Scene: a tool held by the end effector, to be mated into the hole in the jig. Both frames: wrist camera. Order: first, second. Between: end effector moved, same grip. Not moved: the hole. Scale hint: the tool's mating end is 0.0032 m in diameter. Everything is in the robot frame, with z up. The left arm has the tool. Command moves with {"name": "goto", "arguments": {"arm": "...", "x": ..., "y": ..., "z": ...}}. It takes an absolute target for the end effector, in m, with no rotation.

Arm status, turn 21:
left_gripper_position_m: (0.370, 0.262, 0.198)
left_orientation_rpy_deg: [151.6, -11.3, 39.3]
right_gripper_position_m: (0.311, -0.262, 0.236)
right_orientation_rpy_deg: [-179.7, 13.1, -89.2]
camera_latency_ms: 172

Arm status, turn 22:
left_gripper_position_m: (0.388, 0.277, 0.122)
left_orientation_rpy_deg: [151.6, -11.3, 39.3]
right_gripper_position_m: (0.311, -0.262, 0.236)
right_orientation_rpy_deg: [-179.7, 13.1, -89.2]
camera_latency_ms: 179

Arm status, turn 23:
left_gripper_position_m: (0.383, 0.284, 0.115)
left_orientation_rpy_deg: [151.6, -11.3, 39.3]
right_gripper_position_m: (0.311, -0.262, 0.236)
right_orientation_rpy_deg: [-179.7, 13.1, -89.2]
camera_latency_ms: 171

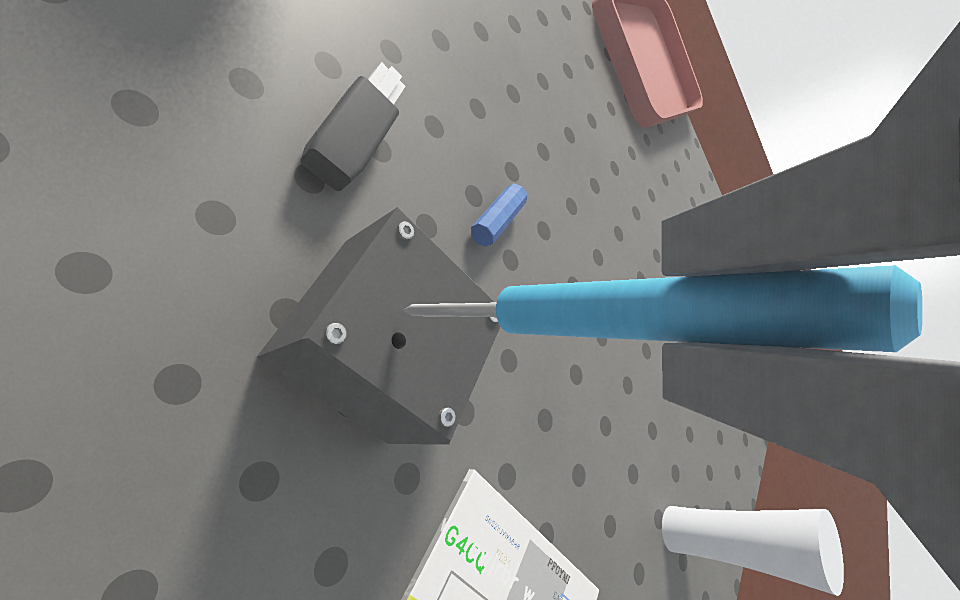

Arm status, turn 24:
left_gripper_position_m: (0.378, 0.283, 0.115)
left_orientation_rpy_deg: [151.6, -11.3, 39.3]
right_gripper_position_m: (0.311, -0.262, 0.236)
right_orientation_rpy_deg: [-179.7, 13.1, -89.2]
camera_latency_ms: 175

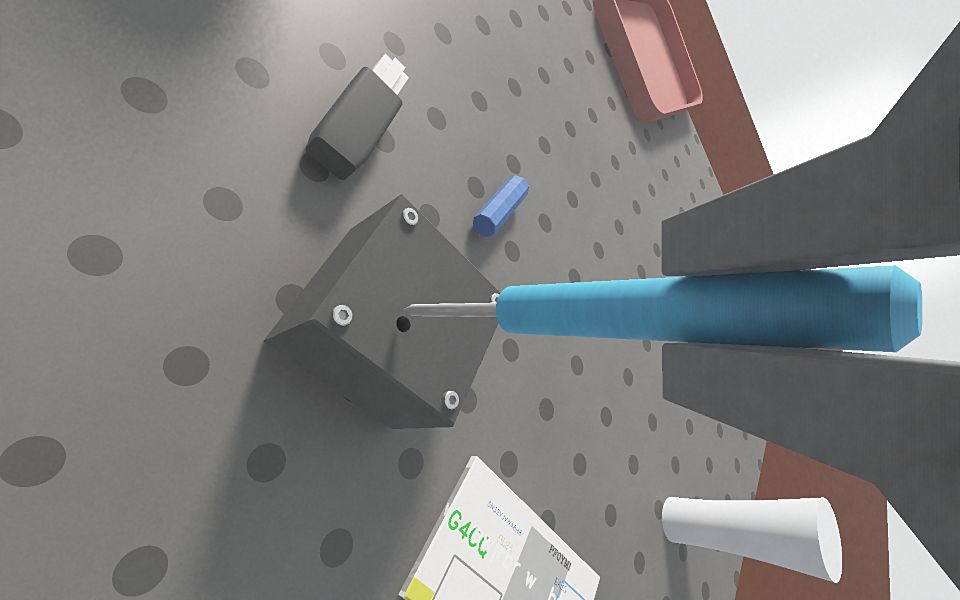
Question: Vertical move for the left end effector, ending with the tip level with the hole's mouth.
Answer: {"name": "goto", "arguments": {"arm": "left", "x": 0.378, "y": 0.283, "z": 0.113}}
